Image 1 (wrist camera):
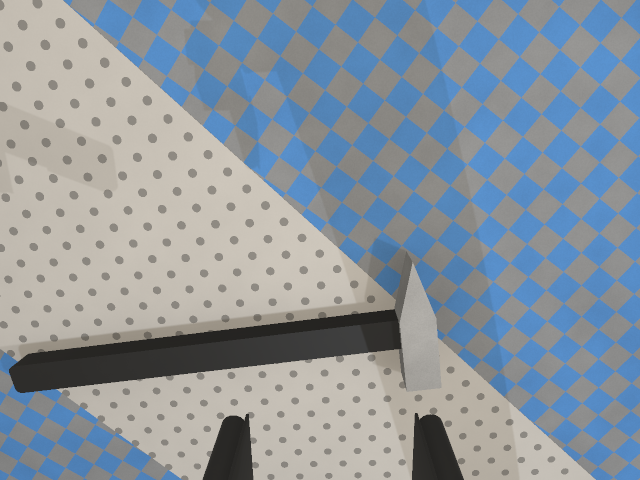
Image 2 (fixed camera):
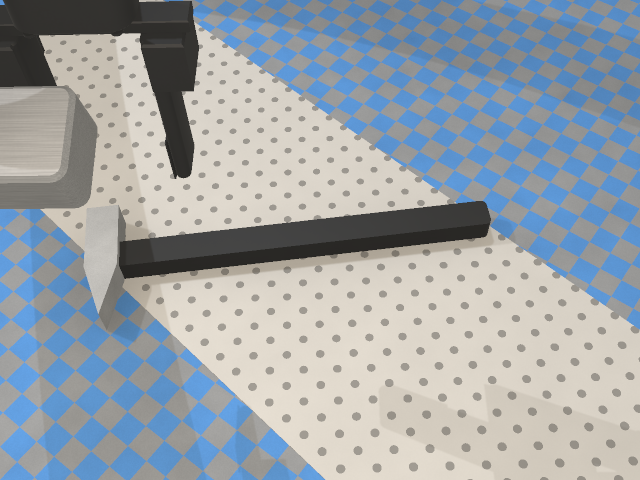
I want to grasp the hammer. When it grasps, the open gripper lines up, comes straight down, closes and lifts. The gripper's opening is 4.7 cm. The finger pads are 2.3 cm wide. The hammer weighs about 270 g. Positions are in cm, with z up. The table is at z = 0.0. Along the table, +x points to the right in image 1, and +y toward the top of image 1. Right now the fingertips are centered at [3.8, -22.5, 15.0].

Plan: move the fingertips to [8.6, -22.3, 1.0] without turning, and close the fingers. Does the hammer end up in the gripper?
Yes
